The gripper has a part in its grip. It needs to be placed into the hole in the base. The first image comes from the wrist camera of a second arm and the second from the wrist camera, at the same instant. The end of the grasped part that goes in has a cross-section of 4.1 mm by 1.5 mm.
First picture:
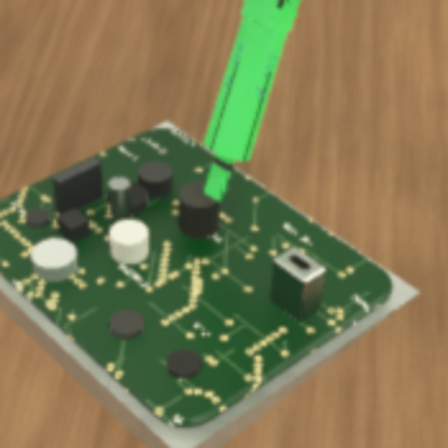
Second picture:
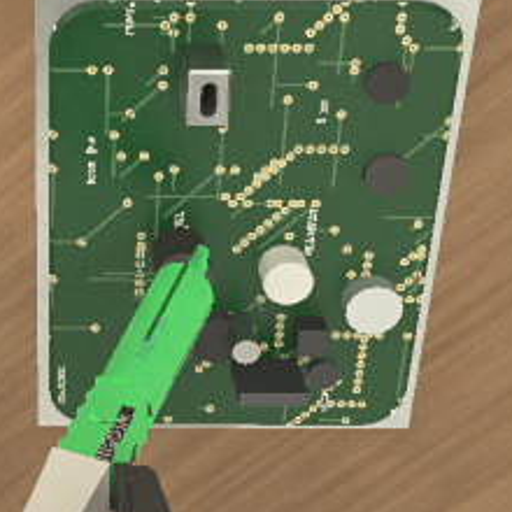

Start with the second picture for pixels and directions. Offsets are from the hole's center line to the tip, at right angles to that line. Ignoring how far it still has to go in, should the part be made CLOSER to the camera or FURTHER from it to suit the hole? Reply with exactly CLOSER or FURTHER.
CLOSER
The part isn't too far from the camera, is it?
Yes, it is.
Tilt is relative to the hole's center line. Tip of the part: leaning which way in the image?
Right
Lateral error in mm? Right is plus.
-5.8 mm
